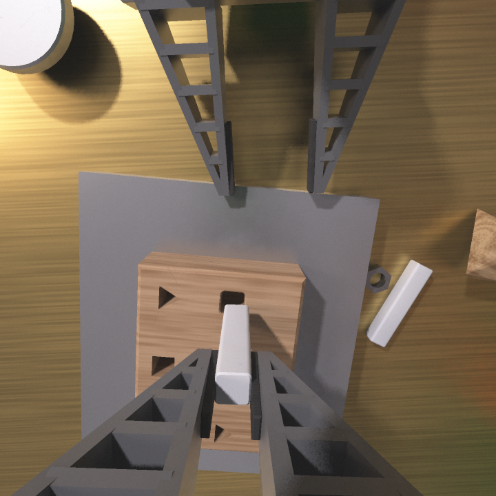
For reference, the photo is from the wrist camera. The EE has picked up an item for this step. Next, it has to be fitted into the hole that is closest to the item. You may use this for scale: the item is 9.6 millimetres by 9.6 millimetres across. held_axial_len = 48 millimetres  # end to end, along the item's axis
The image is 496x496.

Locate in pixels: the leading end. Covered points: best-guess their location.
(236, 315)
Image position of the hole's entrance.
(232, 303)
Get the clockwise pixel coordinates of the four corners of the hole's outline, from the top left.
(221, 291), (245, 293), (243, 315), (219, 313)
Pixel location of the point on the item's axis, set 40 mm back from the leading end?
(233, 372)
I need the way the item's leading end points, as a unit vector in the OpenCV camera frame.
[-0.01, -0.22, 0.98]
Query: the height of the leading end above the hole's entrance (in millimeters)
8 mm
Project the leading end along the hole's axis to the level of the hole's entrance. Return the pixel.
(236, 308)
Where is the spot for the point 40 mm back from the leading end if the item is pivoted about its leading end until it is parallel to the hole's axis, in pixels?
(233, 372)
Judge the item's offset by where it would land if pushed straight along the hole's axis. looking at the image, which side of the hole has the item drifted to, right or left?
right
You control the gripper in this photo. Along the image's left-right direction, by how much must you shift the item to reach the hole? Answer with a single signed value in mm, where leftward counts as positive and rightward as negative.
+2 mm
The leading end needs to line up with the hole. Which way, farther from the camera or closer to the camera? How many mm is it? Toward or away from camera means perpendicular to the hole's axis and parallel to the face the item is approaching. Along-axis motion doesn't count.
closer, 2 mm
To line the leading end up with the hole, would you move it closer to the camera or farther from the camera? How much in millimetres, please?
closer, 2 mm
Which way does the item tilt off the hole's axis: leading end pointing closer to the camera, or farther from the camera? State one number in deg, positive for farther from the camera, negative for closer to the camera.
0.0
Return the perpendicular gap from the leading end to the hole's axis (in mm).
3 mm
